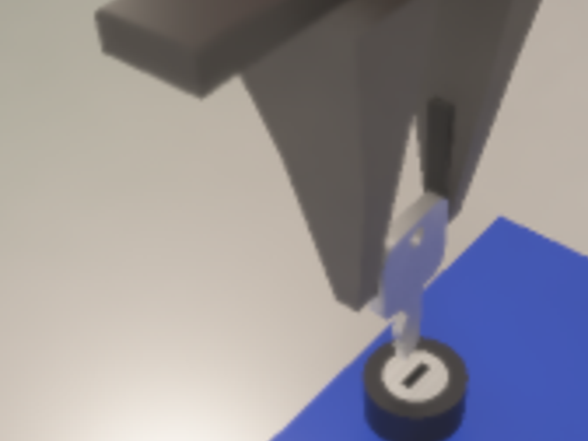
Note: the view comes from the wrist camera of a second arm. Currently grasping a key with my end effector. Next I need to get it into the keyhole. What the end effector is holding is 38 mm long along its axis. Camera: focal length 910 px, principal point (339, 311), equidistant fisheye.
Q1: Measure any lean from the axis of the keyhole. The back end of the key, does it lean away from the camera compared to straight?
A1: No
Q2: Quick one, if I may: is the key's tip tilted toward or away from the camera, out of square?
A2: Away
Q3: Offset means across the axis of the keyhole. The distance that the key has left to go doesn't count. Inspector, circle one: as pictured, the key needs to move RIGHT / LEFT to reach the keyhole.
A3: Right
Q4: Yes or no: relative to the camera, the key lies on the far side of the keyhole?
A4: Yes
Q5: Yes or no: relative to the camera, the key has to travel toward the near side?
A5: Yes
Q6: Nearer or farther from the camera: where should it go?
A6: nearer
